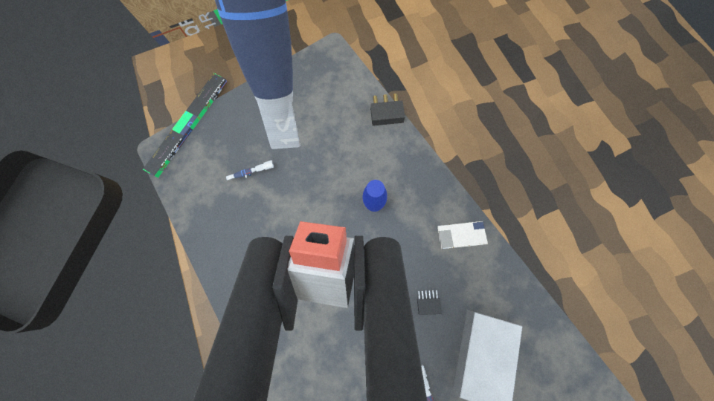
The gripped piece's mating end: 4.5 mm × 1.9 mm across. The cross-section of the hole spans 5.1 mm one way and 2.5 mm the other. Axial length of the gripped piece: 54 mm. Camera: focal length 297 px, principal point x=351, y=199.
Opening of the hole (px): x=317, y=238
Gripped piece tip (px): x=286, y=144
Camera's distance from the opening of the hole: 6.7 cm
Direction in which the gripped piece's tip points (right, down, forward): [0.03, 0.66, 0.75]
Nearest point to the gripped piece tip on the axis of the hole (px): x=298, y=142
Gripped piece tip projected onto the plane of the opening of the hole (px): x=309, y=240

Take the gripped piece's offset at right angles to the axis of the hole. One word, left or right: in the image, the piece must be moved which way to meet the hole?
right

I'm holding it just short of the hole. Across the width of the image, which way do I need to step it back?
To the right.

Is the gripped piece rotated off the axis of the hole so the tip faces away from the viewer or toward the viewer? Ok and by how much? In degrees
0 degrees

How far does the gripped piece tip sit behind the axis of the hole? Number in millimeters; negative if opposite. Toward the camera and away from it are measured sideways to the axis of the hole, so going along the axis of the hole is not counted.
0.0

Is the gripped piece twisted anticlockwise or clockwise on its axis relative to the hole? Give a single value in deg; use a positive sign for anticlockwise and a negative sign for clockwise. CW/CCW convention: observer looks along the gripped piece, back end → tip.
15

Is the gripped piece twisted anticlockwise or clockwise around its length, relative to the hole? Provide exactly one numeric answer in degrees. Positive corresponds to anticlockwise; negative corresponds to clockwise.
15
